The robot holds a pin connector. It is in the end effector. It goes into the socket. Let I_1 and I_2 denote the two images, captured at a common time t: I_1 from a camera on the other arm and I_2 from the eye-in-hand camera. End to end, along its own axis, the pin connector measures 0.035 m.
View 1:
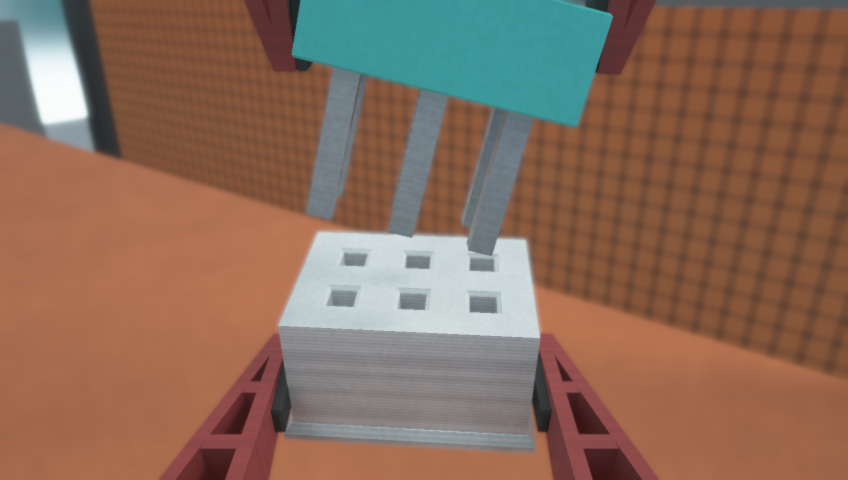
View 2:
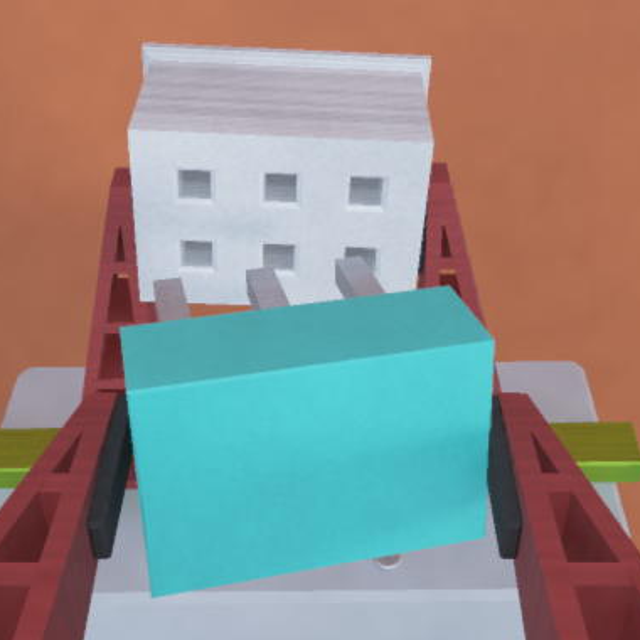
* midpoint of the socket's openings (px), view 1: (415, 278)
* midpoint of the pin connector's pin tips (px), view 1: (401, 219)
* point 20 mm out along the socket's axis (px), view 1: (414, 175)
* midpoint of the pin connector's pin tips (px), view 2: (262, 321)
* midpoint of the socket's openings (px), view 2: (279, 226)
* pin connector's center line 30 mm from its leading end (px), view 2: (310, 444)
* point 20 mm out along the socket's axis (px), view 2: (273, 314)
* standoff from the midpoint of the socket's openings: 15.0 mm
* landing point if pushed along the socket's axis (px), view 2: (267, 256)
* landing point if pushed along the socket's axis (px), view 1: (403, 295)

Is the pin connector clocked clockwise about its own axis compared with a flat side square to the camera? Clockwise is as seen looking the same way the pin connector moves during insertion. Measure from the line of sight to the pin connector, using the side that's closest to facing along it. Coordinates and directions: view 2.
yes

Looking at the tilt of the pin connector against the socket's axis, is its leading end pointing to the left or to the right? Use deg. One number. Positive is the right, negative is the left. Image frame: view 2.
-12

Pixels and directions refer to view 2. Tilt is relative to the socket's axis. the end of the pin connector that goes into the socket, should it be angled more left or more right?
right

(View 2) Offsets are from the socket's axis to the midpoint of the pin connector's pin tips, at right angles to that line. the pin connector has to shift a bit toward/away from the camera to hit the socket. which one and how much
toward, 5.4 mm

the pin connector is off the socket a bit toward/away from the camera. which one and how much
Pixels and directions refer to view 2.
away, 5.4 mm

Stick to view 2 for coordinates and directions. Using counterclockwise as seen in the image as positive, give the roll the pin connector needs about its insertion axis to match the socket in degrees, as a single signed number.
-3

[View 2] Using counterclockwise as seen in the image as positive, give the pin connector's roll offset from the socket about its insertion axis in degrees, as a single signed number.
3

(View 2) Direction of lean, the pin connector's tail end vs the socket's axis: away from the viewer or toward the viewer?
toward

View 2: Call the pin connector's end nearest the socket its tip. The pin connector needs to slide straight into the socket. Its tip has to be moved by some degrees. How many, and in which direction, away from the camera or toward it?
14 degrees, toward the camera.

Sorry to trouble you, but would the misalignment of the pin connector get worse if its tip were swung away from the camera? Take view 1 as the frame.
No
